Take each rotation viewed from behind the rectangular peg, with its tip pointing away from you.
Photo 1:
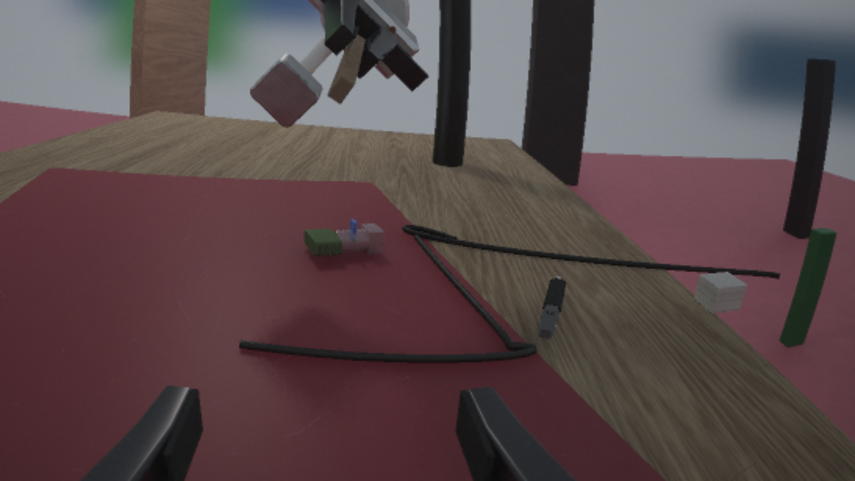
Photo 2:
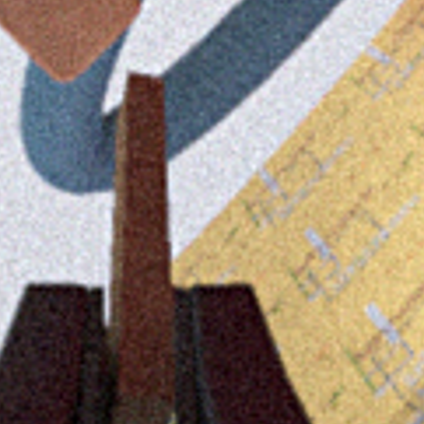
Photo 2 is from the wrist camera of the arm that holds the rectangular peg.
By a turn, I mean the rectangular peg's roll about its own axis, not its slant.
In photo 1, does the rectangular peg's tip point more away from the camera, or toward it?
Toward
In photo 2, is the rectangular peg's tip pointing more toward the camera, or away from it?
Away
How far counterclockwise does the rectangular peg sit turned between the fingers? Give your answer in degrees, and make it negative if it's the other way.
-11
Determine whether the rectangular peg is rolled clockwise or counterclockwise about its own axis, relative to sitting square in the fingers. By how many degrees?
Clockwise, 11°
